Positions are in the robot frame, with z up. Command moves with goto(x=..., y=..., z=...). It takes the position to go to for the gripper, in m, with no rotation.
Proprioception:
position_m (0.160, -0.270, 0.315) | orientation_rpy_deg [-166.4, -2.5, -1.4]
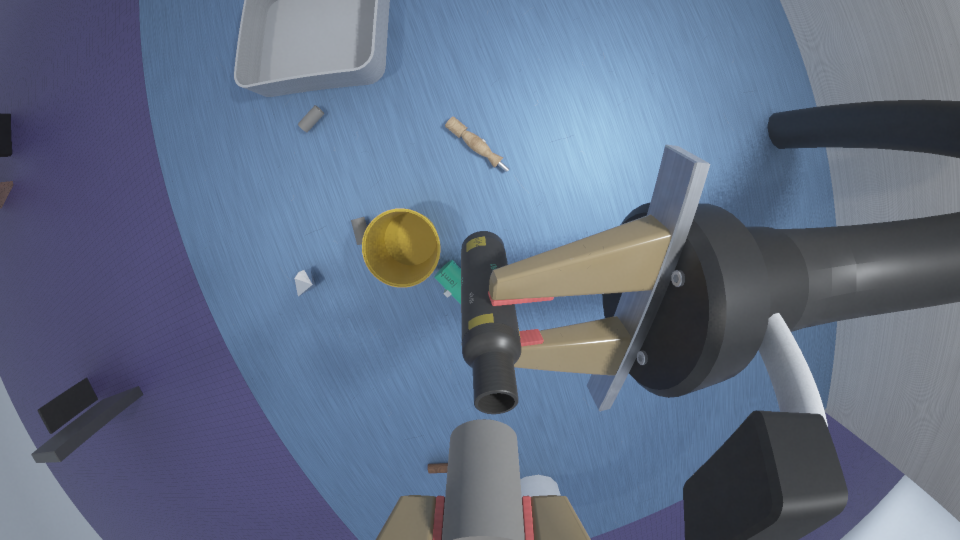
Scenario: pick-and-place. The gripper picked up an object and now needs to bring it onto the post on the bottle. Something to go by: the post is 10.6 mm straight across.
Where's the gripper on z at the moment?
0.315 m
